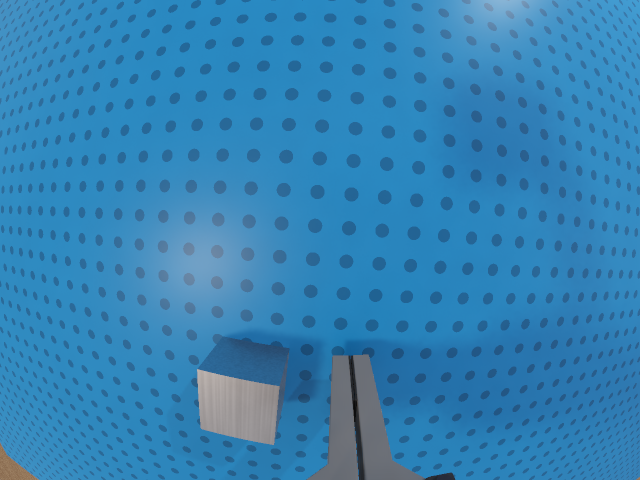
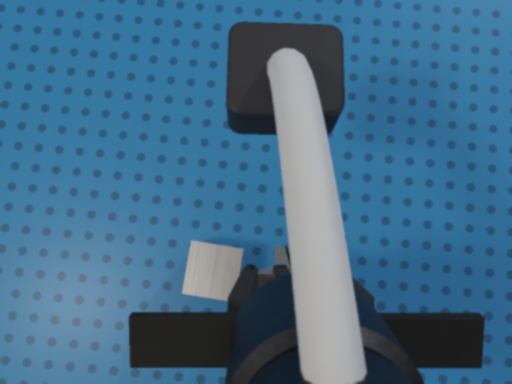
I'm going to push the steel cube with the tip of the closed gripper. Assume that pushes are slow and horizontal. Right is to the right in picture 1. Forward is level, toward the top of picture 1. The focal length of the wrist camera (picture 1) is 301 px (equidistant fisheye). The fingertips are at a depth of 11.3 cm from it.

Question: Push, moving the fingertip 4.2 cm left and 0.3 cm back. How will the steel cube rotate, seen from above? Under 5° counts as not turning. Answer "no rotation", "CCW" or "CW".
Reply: CCW

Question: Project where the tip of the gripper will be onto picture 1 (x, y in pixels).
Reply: [247, 372]
